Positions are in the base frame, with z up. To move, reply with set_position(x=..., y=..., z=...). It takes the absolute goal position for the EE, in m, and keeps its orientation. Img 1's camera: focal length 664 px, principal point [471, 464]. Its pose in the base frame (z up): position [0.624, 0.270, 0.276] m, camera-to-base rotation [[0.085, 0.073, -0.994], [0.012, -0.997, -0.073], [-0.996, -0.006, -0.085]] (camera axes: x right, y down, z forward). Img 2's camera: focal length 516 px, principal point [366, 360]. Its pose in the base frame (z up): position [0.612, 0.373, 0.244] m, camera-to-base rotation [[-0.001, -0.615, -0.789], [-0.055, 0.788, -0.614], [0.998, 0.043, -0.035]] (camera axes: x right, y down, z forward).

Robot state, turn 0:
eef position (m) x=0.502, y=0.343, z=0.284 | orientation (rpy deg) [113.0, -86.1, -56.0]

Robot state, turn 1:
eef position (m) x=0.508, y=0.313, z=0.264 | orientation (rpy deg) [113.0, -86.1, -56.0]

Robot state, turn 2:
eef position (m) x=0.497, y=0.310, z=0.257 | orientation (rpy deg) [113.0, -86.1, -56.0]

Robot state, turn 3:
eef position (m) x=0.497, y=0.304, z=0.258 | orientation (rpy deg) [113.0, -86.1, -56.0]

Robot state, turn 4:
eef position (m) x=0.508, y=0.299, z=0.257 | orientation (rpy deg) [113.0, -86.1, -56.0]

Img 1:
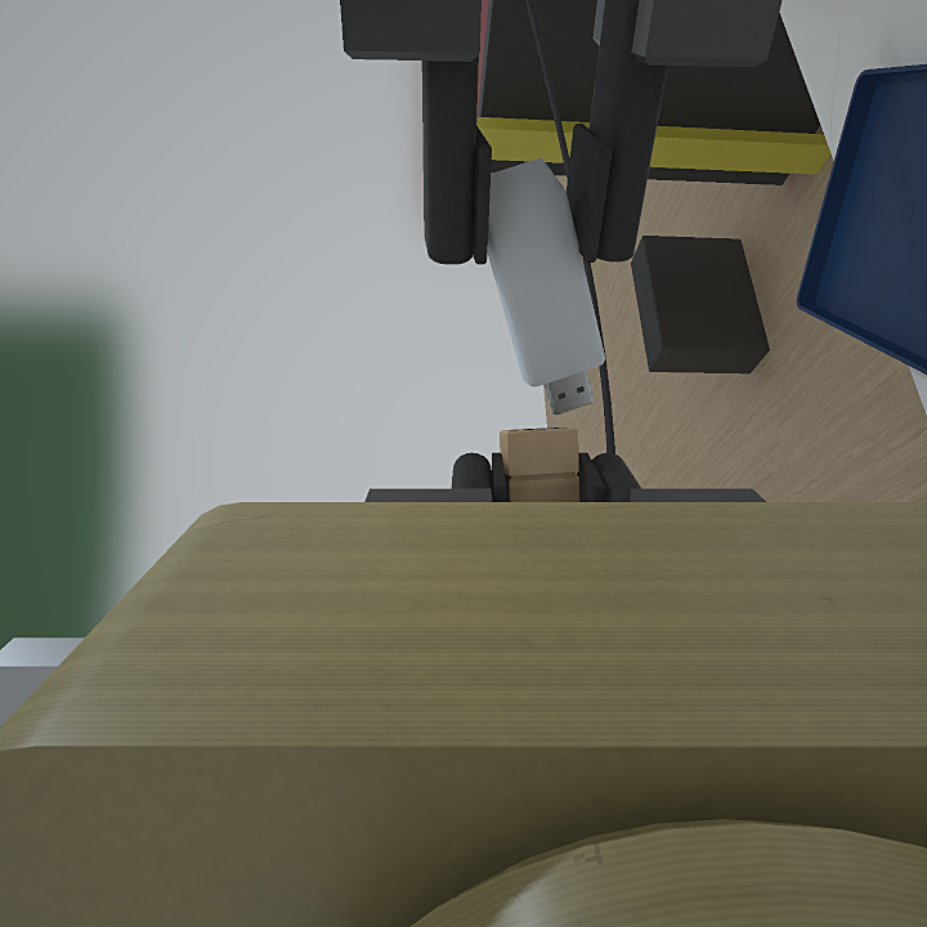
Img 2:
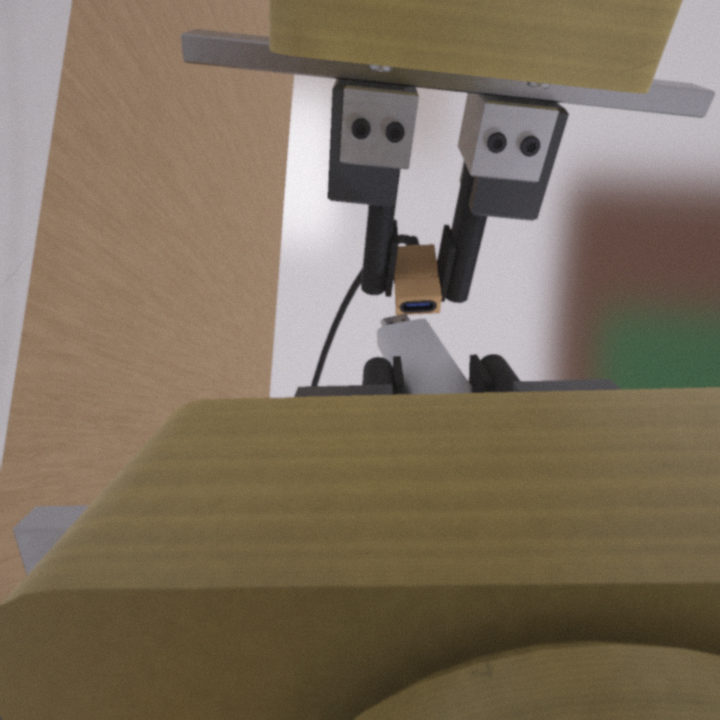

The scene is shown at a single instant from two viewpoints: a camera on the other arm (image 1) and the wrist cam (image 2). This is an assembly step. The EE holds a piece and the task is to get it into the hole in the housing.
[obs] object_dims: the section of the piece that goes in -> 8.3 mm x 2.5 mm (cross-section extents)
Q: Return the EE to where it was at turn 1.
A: set_position(x=0.508, y=0.313, z=0.264)
